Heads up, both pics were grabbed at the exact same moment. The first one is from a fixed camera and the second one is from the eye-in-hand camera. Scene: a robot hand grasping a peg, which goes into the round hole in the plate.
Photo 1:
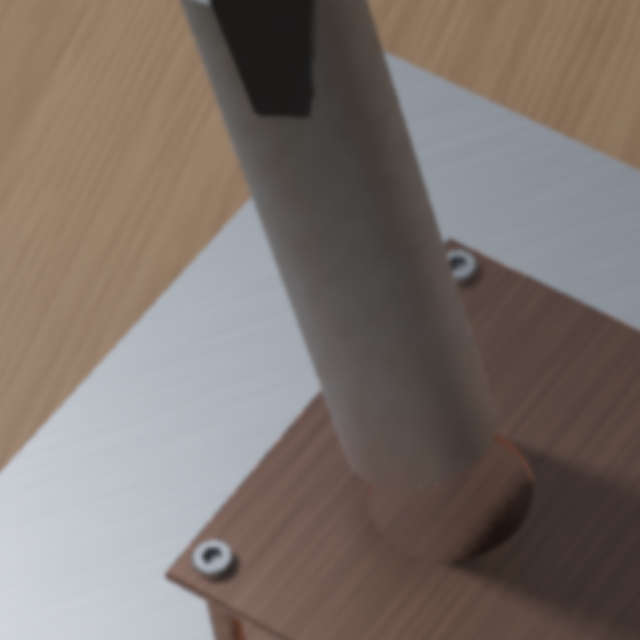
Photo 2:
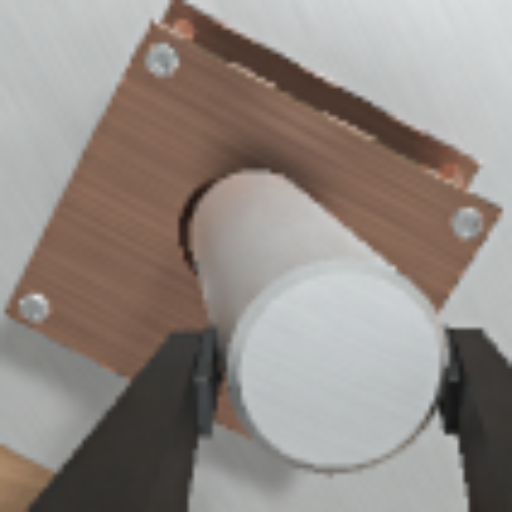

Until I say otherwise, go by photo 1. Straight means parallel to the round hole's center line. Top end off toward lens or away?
away

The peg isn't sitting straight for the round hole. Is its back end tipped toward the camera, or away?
Away

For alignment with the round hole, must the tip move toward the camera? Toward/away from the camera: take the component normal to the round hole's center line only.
Yes

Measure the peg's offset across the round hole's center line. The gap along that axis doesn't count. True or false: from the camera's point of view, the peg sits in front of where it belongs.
False

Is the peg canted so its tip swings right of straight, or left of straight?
Right
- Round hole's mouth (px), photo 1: (450, 491)
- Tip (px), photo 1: (423, 438)
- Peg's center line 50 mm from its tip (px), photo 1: (341, 196)
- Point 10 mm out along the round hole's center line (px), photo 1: (447, 454)
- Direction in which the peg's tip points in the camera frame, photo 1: [0.18, 0.73, 0.66]
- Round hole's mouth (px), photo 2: (242, 235)
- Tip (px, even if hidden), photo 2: (253, 233)
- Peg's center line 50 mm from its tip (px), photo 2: (287, 286)
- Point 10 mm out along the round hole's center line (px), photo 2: (239, 253)
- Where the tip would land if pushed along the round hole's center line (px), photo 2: (256, 216)
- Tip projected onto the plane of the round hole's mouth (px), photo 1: (427, 475)

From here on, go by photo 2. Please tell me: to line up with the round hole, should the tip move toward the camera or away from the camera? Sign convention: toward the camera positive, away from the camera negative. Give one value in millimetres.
-4

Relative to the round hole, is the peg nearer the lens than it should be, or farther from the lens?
Nearer

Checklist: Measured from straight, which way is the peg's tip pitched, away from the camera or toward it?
The tip is pitched 13° away from the camera.

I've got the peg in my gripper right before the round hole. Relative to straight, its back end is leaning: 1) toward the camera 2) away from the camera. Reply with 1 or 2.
1
